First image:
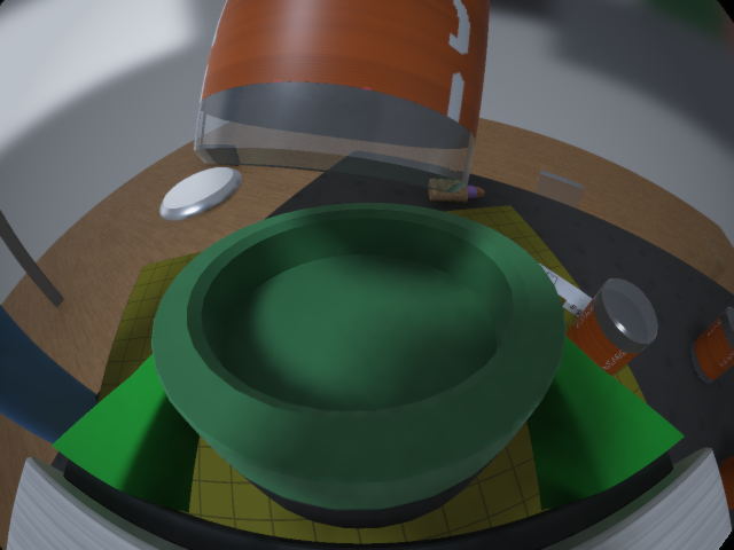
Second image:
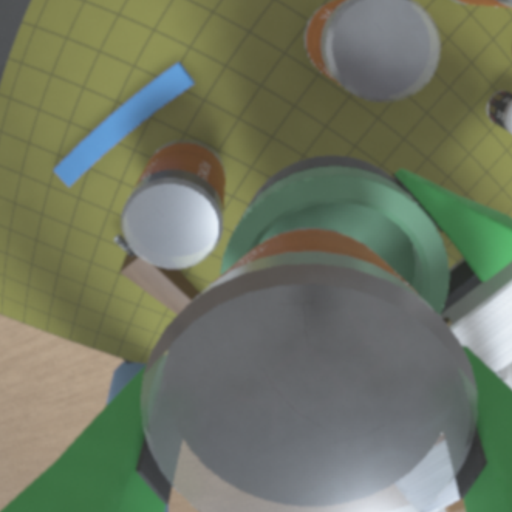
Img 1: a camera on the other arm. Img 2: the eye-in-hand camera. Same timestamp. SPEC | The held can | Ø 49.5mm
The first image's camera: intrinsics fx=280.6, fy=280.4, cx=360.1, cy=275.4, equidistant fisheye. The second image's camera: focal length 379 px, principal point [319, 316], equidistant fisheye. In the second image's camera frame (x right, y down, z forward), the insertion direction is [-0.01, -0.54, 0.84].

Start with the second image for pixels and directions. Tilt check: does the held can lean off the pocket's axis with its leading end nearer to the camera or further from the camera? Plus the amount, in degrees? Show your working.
If it were straight, the held can would be seen about 32° from end-on
It's seen about 17° from end-on
Its tail end leans 32 - 17 = 15° nearer to the camera, so its leading end points further from the camera
So: 15 deg further
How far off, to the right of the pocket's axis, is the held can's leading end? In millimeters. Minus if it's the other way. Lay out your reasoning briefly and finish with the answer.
Leading end at [312, 313], pocket at [336, 291]
Gap along the axis ≈ 15.9 mm
Pushed straight in, it lands at [312, 286]
Its miss has a component of 23.4 px to the left
Scale that way ≈ 3.08 px/mm
Offset = 23.4 / 3.08 = 7.6 mm
So: -7.6
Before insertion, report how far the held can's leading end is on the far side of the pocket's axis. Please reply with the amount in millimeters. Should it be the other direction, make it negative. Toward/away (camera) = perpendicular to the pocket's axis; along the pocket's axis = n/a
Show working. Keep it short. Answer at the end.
The second image: leading end at [312, 313], pocket at [336, 291]
The first image: leading end at [330, 171], pocket at [354, 262]
Let g be the gap along the axis, d the offset away from the second image's camera, and s the offset to the right in the second image
s ≈ -7.6 mm
In the second image it looks 5.4 mm out along the axis: 0.49 g + 0.87 d + 0.05 s = 5.4
In the first image it looks 17.3 mm out along the axis: 0.87 g - 0.35 d - 0.34 s = 17.3
Solving: g = 16.0 mm, d = -2.4 mm
So: -2.4
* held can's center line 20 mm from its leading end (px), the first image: [346, 71]
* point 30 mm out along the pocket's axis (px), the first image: [347, 92]
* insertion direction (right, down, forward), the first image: [0.03, 0.85, 0.53]
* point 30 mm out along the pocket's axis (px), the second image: [341, 348]
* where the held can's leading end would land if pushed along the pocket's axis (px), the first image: [336, 247]
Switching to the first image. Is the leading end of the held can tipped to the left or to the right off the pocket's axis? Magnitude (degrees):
11 deg left
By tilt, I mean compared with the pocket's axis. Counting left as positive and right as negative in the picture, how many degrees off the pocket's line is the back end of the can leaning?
-11°
